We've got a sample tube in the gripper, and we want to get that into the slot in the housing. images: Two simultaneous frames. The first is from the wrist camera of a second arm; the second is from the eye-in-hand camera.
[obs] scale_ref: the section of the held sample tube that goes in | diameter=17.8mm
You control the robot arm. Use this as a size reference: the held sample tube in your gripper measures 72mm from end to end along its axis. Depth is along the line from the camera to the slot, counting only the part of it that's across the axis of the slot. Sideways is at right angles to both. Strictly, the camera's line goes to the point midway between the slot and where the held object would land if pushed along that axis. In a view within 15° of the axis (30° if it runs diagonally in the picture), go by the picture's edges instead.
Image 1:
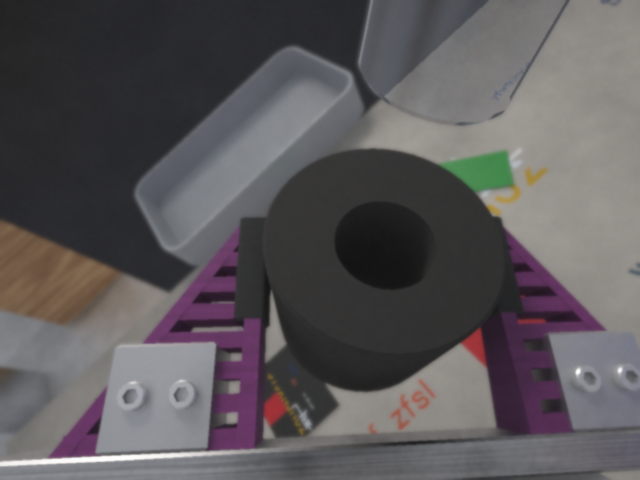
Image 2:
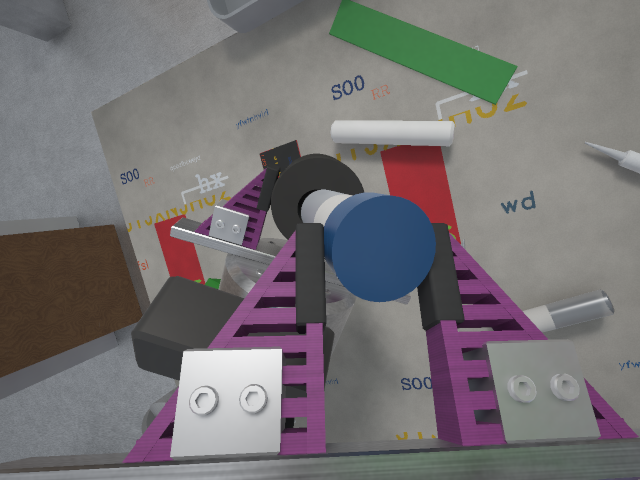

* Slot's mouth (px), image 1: (385, 242)
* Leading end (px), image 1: (431, 85)
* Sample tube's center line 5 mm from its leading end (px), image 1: (448, 38)
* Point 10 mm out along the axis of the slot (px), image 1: (397, 209)
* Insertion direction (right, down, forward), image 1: [-0.06, 0.48, 0.88]
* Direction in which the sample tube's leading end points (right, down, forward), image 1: [-0.15, 0.58, 0.80]
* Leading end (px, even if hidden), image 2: (323, 212)
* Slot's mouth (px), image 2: (317, 209)
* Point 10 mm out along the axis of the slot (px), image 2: (317, 213)
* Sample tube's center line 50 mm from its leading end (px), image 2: (356, 232)
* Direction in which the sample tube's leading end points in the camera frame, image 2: [-0.19, -0.23, 0.95]
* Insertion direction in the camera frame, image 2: [-0.06, -0.32, 0.94]
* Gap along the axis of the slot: 28.1 mm
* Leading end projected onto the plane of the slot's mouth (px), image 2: (320, 200)
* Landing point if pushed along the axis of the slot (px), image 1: (385, 222)
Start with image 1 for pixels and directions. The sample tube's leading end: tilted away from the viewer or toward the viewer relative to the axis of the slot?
Toward
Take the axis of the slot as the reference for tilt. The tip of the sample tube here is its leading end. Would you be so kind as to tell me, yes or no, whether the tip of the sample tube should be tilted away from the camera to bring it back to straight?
Yes
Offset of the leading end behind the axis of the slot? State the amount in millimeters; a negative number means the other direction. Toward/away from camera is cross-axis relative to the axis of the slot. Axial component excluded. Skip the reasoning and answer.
4.2
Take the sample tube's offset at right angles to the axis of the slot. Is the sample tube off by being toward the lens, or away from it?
Away from the lens, 4.2 mm.
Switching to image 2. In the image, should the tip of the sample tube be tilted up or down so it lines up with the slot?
up
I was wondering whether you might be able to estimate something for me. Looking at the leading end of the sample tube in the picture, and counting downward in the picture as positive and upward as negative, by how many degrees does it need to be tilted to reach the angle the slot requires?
-5°
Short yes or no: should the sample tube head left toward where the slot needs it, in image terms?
Yes
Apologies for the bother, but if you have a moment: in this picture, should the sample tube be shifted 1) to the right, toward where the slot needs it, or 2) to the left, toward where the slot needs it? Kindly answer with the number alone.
2
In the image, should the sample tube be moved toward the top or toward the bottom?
Bottom
